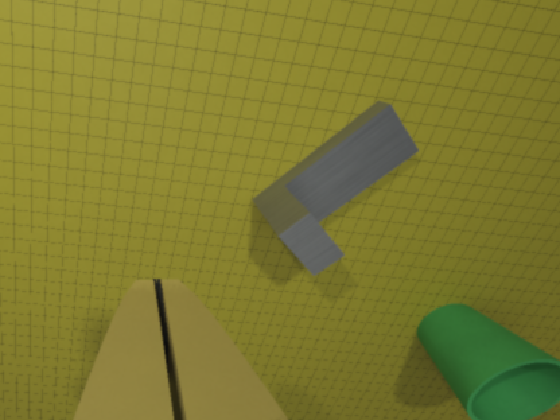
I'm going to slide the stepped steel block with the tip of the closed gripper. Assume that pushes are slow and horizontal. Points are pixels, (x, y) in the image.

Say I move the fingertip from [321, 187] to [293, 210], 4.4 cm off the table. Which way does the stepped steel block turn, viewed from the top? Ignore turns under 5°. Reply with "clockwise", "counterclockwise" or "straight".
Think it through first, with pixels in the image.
In the image, it goes mostly left.
The center of mass is at [318, 197]. Projected to the push's height, it's at [333, 212].
The push's line passes above the center of mass.
Pushing left, above the center of mass, turns it counterclockwise.
Answer: counterclockwise
